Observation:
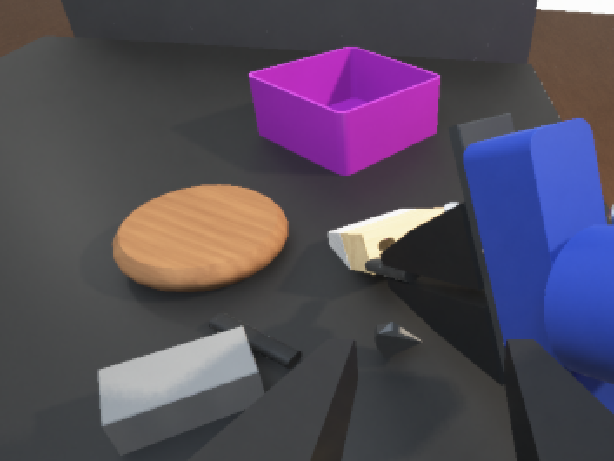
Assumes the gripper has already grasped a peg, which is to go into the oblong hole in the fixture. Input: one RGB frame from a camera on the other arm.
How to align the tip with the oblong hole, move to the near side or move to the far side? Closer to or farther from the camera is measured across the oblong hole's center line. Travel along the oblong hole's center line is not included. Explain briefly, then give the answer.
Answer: Tip at x=373, y=264, oblong hole at x=387, y=245
Gap along the axis ≈ 4.5 mm
Pushed straight in, it lands at x=370, y=264
Its miss has a component of 14.3 px to the near side
Scale that way ≈ 1.64 px/mm
Offset = 14.3 / 1.64 = 8.7 mm
=> far side

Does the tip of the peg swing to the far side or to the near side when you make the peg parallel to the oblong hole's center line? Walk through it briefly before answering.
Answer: If it were straight, the peg would be seen about 24° from end-on
It's seen about 21° from end-on
Its back end leans 24 - 21 = 3° to the near side, so its tip points to the far side
=> near side

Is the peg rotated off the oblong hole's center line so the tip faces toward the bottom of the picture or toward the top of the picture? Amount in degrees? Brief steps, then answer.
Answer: Tip at x=373, y=264
50 mm back along its center line: x=412, y=273
If it were straight, that would be at x=418, y=272
The difference has a component of 1.8 px toward the bottom of the picture
At about 2.17 px/mm, that's 1.8 / 2.17 = 0.8 mm
Its back end leans asin(0.8 / 50) = 1° that way, so its tip points toward the top of the picture
=> 1° up

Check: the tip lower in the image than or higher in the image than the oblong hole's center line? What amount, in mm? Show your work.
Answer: Tip at x=373, y=264, oblong hole at x=387, y=245
Gap along the axis ≈ 4.5 mm
Pushed straight in, it lands at x=370, y=264
Its miss has a component of 21.1 px toward the bottom of the picture
Scale that way ≈ 1.79 px/mm
Offset = 21.1 / 1.79 = 11.8 mm
=> 11.8 mm lower
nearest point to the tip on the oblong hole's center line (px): x=390, y=245
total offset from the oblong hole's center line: 14.7 mm
